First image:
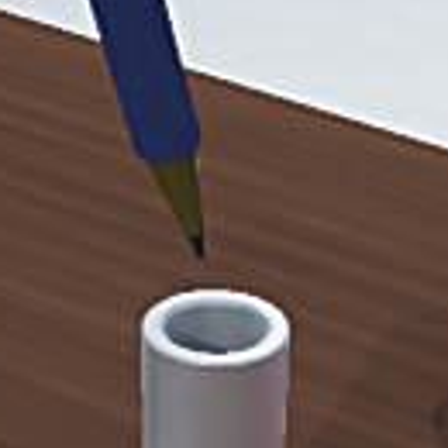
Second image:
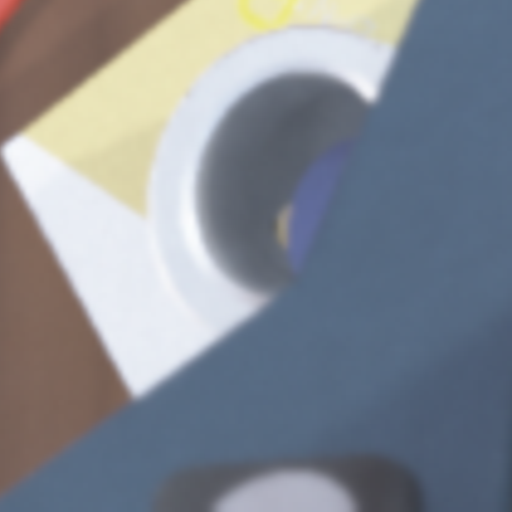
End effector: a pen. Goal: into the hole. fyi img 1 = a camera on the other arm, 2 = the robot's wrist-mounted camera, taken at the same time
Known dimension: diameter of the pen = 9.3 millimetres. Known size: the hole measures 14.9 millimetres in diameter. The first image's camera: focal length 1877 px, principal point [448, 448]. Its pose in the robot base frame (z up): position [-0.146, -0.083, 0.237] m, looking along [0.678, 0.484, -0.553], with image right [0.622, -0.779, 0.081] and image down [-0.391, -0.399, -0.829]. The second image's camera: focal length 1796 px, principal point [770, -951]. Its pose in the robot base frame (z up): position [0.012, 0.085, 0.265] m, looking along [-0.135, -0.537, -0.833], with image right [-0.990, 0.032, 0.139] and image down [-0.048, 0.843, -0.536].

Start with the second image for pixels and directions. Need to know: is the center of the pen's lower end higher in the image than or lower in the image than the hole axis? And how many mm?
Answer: 2.9 mm lower

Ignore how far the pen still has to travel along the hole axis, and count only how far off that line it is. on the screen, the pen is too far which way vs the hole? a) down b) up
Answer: a
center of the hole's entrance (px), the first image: [215, 325]
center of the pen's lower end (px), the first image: [201, 256]
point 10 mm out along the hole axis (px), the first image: [216, 264]
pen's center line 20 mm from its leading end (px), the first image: [170, 148]
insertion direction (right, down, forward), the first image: [-0.08, 0.83, 0.55]
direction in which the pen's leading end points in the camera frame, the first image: [0.11, 0.66, 0.75]
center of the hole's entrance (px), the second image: [292, 180]
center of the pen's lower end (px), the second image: [278, 226]
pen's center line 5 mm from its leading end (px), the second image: [296, 225]
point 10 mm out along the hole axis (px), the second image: [281, 178]
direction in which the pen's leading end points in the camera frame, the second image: [-0.45, 0.50, 0.74]
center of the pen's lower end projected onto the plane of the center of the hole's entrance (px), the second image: [290, 225]
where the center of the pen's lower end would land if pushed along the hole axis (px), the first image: [200, 318]
